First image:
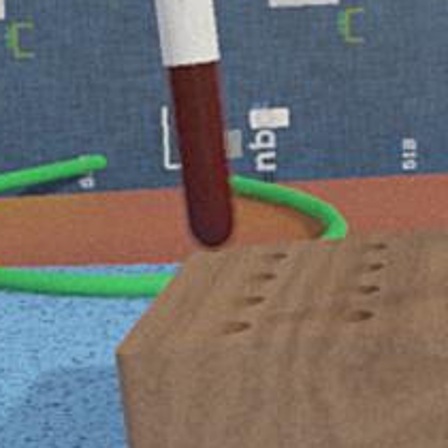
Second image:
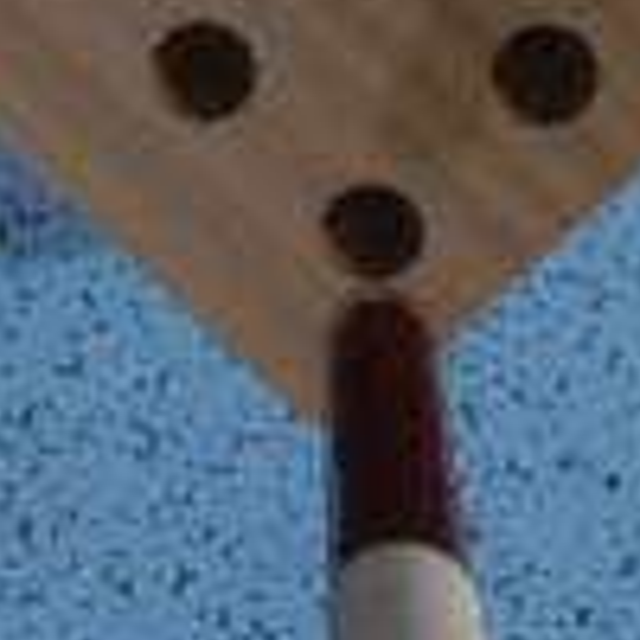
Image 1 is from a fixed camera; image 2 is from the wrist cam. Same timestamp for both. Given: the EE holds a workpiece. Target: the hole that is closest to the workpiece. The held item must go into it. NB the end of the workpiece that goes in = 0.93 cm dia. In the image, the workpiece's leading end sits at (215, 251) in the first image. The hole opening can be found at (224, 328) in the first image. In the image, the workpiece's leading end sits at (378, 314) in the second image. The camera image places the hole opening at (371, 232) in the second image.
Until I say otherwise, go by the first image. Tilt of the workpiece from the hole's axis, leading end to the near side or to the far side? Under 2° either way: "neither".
neither
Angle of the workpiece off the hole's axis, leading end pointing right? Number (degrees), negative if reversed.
0
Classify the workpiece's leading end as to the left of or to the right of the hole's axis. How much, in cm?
0.0 cm
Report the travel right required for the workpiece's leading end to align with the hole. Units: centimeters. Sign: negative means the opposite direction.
0.0
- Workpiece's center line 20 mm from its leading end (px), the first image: (200, 137)
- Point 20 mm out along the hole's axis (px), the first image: (209, 216)
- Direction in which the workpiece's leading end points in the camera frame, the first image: [0.11, 0.97, 0.22]
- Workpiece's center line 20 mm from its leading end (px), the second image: (390, 474)
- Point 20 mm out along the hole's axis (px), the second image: (381, 360)
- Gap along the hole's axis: 1.4 cm
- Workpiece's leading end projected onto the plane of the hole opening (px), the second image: (371, 229)
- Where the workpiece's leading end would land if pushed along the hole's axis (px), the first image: (225, 328)
